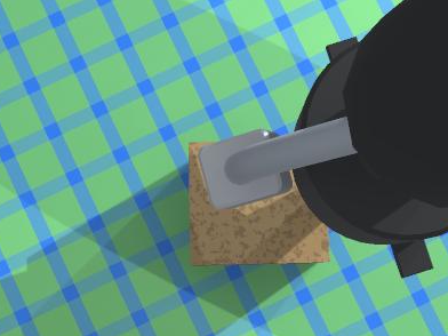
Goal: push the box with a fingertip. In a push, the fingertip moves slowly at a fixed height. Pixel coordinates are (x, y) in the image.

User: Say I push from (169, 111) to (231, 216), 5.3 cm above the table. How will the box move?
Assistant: It slides, and turns counterclockwise by about 30° (seen from above).
